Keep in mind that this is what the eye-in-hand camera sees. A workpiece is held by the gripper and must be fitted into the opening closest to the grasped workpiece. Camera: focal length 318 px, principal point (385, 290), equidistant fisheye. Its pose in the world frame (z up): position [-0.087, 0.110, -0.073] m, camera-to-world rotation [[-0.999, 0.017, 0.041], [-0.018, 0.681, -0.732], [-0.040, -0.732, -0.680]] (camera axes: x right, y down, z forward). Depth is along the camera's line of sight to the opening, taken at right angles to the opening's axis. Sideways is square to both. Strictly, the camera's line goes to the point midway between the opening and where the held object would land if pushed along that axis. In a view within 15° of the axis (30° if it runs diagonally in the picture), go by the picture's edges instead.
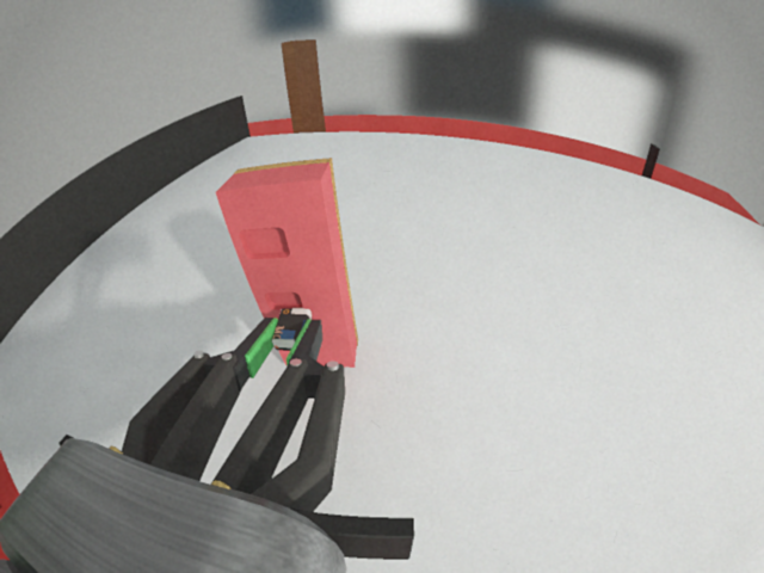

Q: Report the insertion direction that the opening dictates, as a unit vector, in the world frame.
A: [0.00, -1.00, 0.00]

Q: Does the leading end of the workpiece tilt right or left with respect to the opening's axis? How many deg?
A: 0°

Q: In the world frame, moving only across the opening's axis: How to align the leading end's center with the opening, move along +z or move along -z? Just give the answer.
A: +z

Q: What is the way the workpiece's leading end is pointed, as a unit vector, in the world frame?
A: [0.00, -1.00, 0.00]

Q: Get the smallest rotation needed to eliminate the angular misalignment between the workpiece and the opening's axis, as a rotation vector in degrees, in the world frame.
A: [0, 0, 0]

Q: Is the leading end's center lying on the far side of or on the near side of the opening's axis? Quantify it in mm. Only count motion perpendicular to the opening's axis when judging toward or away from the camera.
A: Far side, 3 mm

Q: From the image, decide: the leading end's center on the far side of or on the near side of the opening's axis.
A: Far side

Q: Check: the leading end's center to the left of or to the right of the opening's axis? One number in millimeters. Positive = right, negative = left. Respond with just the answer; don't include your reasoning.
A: 9

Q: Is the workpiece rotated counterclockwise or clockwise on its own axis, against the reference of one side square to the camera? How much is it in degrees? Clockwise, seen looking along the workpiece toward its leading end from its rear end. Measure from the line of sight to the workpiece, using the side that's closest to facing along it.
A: Counterclockwise, 22°
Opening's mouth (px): (283, 301)
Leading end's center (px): (296, 313)
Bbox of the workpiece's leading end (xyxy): [281, 308, 311, 319]
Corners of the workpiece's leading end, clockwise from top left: (281, 308), (309, 309), (311, 319), (285, 318)
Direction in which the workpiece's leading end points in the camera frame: [0.02, -0.68, 0.73]
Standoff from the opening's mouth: 4 mm
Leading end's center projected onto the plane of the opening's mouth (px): (298, 309)
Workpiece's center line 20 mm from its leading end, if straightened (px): (289, 341)
